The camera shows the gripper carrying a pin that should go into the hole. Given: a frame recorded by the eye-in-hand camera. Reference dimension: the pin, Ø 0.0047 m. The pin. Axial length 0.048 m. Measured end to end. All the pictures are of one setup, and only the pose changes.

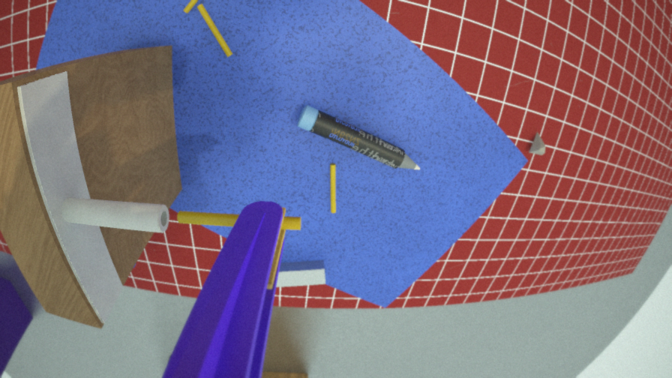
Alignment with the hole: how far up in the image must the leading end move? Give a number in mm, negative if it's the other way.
-1.1
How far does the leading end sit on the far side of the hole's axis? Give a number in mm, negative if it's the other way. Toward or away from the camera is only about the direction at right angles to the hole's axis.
1.4
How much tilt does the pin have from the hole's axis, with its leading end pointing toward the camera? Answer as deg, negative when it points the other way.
-7
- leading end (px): [180, 216]
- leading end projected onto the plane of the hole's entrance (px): [165, 215]
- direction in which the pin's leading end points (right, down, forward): [-1.00, -0.03, -0.01]

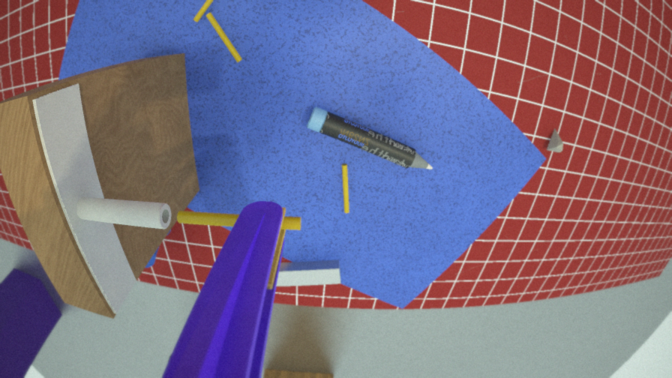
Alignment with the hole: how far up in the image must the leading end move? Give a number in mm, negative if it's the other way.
-0.2
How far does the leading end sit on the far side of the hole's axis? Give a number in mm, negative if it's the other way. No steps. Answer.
-7.8
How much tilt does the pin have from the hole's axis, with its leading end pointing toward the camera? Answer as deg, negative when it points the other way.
-1
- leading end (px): [179, 216]
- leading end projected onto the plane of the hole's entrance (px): [156, 214]
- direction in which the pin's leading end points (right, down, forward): [-1.00, -0.03, -0.02]

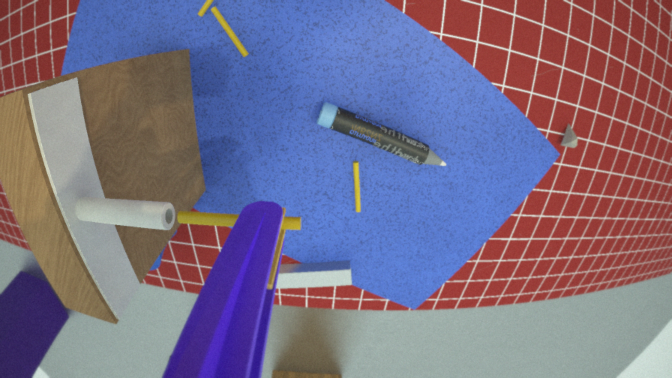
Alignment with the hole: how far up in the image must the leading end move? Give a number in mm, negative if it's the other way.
0.0
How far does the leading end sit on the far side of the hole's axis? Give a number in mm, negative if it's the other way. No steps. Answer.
0.0
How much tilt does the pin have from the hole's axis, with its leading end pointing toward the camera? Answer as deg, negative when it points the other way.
0
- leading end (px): [180, 216]
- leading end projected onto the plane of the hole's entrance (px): [169, 216]
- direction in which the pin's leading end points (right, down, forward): [-1.00, -0.03, -0.01]

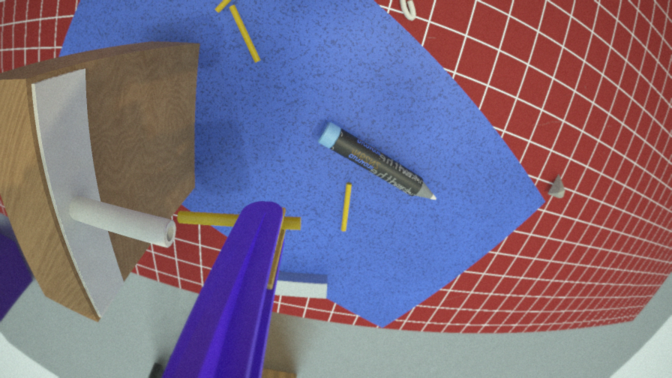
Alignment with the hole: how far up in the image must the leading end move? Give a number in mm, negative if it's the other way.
-7.3
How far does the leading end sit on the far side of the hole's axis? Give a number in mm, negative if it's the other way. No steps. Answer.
0.8
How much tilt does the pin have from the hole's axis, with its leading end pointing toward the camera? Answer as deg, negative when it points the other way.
-6
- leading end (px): [180, 216]
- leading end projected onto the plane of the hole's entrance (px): [174, 215]
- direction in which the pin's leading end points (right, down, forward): [-1.00, -0.03, -0.01]

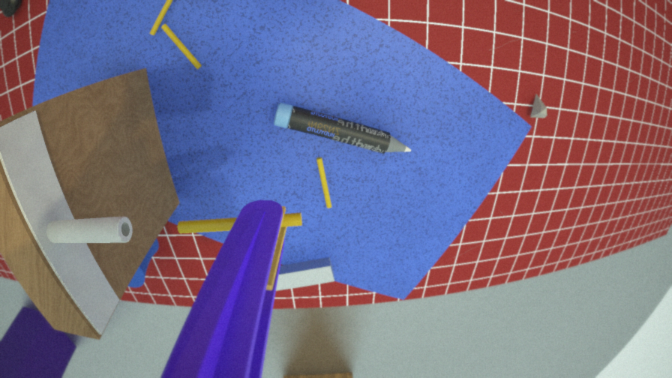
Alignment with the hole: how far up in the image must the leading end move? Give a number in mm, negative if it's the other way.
0.3
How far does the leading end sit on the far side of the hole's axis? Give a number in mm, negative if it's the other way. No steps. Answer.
0.2
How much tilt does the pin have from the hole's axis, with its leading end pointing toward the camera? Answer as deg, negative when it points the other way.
0
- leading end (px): [180, 227]
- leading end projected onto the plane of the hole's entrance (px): [125, 229]
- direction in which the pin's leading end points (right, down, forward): [-1.00, 0.09, -0.04]
